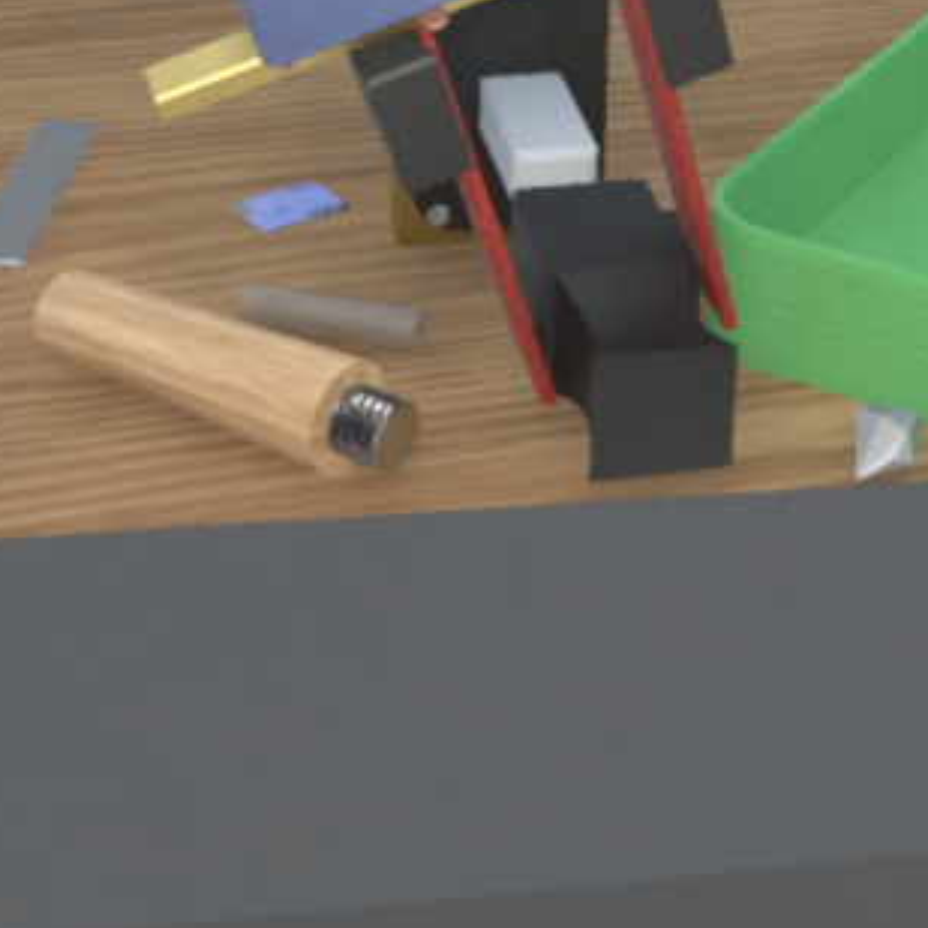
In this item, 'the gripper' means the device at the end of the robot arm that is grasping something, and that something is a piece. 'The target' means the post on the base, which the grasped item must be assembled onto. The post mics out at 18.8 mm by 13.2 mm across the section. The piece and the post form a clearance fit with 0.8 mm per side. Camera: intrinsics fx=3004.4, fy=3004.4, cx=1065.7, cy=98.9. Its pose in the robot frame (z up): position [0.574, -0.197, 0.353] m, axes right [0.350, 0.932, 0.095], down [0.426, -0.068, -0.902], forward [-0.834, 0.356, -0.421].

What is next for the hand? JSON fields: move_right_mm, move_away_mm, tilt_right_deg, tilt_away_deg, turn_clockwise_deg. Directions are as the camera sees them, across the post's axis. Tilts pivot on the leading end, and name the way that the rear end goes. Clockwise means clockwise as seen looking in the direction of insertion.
{"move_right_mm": 0.4, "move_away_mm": 0.1, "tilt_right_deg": 0, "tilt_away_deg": 0, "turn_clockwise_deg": 0}
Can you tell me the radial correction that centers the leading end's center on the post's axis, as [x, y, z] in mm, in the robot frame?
[0.0, 0.4, 0.1]
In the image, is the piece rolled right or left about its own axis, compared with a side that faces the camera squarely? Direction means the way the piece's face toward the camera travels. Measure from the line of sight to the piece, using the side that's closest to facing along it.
Right
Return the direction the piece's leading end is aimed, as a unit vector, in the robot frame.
[-1.00, 0.00, 0.00]
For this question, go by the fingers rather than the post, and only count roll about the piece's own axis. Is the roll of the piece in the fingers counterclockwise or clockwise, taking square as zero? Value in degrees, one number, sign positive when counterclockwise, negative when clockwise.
-19
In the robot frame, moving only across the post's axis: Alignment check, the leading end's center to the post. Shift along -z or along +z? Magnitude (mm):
0.1 mm +z
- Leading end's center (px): (579, 231)
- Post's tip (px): (556, 178)
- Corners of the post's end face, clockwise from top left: (519, 159), (594, 153), (592, 197), (518, 203)
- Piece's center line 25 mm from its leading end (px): (604, 287)
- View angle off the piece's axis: 31°
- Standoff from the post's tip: 25.1 mm
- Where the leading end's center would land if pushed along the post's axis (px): (554, 179)
